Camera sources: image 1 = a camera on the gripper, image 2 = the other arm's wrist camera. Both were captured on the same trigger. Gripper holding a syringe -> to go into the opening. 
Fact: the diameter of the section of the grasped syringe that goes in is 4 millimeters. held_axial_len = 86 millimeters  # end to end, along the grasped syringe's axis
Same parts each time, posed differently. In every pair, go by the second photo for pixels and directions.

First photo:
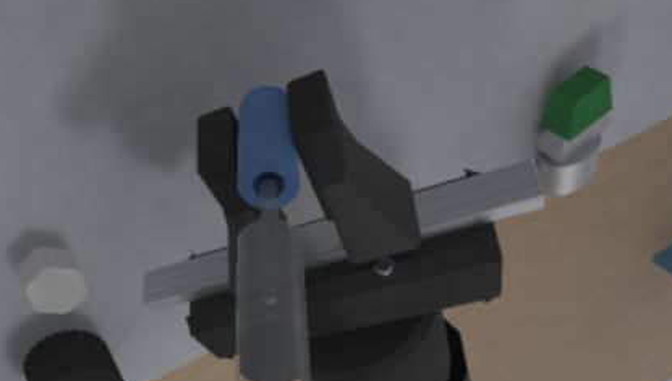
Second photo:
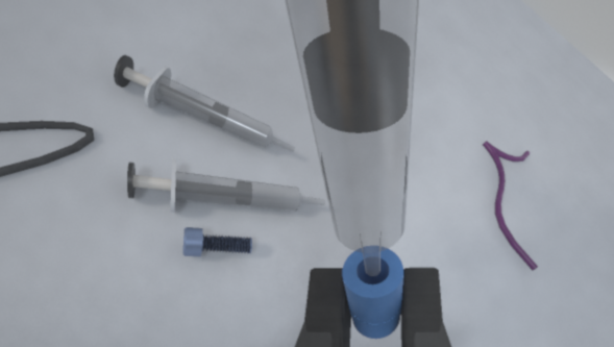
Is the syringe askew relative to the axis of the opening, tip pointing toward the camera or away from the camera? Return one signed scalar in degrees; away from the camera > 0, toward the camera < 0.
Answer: 0
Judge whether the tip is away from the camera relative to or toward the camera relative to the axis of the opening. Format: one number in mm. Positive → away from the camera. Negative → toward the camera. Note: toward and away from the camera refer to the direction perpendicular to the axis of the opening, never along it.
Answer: 0.0

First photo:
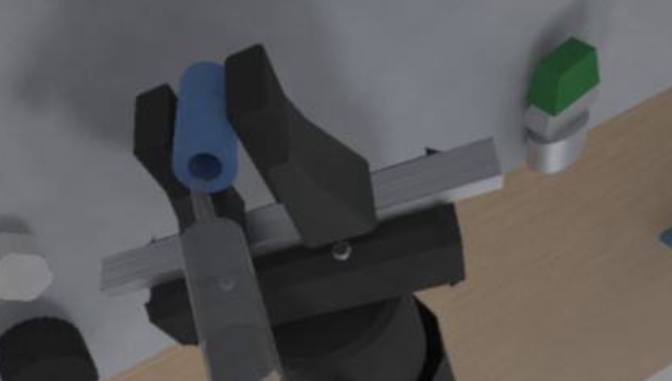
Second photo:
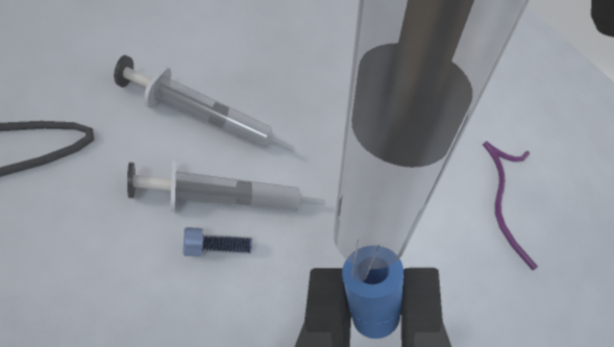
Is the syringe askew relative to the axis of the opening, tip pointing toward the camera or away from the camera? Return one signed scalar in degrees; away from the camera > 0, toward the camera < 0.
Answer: 7
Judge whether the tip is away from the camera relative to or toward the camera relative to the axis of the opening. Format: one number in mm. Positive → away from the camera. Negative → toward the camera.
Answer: -1.5

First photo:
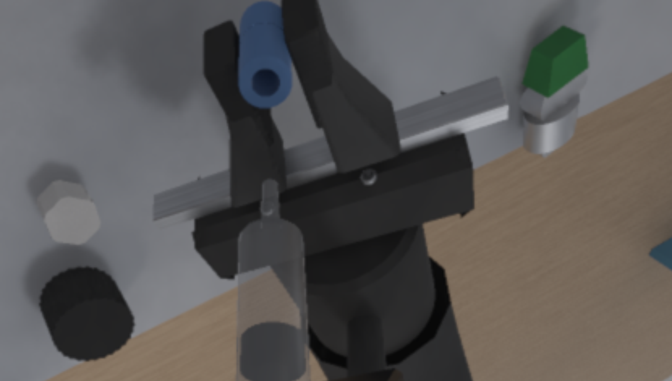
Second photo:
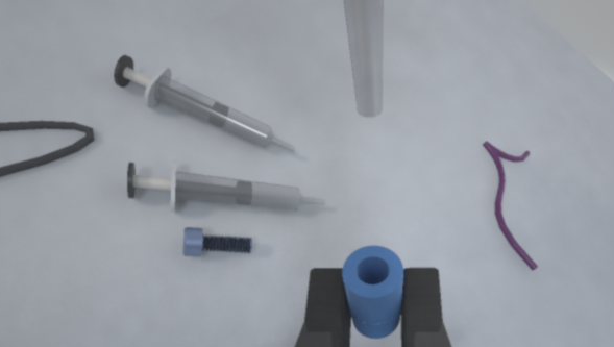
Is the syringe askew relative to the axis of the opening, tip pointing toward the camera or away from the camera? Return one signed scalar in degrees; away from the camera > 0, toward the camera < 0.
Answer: 0
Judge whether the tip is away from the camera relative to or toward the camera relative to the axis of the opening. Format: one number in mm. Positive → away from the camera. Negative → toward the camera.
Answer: 1.1

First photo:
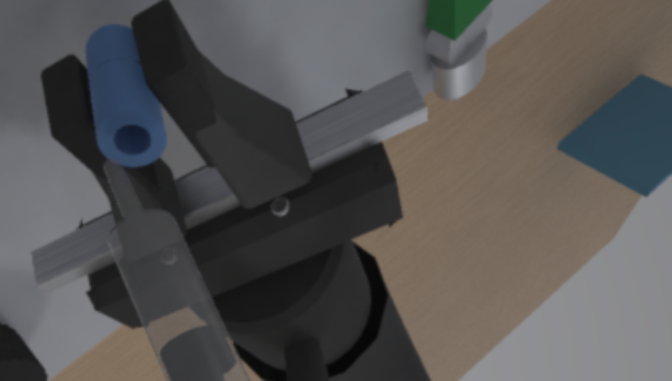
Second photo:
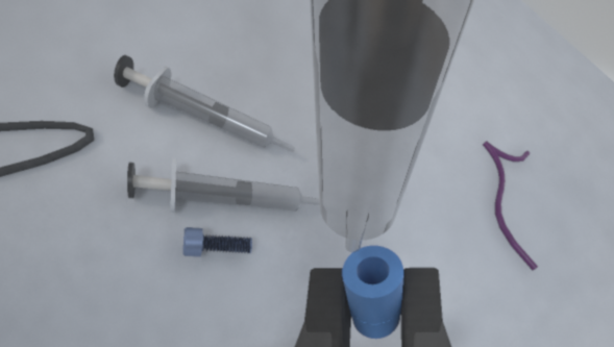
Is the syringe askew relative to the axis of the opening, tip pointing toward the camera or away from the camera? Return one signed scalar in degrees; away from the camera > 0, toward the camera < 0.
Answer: 12
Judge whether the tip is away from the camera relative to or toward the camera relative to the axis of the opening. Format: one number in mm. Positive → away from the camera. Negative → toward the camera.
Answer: 2.8
